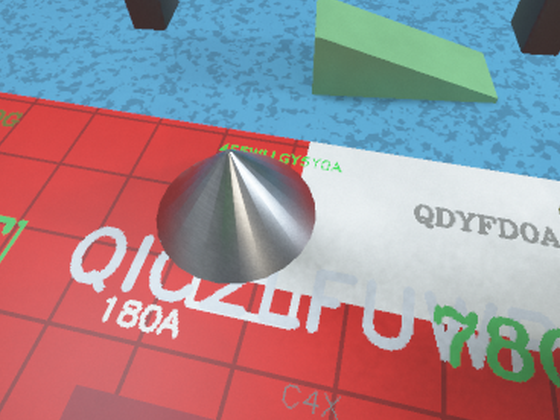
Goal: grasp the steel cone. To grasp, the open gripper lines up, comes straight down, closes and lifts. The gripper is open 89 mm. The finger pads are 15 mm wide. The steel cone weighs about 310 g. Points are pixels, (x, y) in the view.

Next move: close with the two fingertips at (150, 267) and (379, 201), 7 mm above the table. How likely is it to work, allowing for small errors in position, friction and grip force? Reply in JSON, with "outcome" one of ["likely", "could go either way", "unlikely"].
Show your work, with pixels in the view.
Way in: clear.
The fingers overlap it by 16 mm from their tips.
They meet a corner or a slope.
That's too steep for friction to hold.
Answer: {"outcome": "unlikely"}
